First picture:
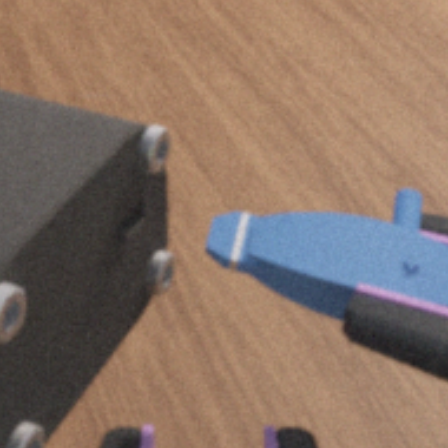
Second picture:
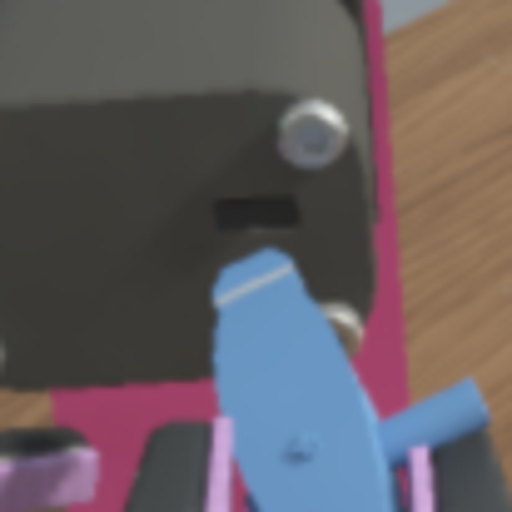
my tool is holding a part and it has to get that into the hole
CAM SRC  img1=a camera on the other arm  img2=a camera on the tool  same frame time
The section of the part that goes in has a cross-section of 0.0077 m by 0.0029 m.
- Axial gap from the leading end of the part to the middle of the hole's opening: 12.4 mm
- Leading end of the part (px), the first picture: [209, 234]
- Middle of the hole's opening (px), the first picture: [131, 222]
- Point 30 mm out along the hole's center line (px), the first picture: [329, 278]
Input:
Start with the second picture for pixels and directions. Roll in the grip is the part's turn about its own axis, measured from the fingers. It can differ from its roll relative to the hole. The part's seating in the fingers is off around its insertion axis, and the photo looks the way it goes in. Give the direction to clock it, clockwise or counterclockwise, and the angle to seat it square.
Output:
clockwise, 20°
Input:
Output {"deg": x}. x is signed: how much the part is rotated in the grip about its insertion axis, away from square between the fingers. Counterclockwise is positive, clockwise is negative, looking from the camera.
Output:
{"deg": 20}
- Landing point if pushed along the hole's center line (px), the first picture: [130, 212]
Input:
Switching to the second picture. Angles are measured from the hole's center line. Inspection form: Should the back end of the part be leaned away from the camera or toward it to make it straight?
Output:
The back end should be leaned 7° toward the camera.
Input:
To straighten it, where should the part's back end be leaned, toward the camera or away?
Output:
It should be leaned toward the camera.
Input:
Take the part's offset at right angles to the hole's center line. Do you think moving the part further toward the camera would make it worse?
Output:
Yes
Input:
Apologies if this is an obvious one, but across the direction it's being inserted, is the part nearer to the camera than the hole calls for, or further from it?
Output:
nearer
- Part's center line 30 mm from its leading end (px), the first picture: [423, 285]
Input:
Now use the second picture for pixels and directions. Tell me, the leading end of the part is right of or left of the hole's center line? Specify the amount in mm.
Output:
Left, 0.3 mm
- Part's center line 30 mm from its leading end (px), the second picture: [333, 510]
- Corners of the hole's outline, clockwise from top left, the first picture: [144, 196], [145, 216], [117, 249], [116, 228]
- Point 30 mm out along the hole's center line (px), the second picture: [243, 395]
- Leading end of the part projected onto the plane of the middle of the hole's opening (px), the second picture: [254, 199]
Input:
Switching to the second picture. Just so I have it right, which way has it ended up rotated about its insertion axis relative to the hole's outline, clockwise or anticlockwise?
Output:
Anticlockwise
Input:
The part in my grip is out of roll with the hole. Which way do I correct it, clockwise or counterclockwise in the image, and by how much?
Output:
Clockwise, by 17°.
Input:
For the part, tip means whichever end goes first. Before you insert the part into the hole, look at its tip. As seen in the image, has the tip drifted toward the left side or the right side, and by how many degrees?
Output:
The left side, 16 degrees
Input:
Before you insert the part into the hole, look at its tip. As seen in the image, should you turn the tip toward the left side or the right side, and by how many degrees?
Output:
The right side, 16 degrees
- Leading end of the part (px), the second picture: [249, 265]
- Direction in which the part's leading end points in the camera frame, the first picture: [-0.97, -0.22, 0.08]
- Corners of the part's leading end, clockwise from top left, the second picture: [223, 270], [268, 248], [275, 261], [229, 283]
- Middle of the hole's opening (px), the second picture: [256, 215]
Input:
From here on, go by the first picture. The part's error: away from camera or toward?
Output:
Toward the camera.
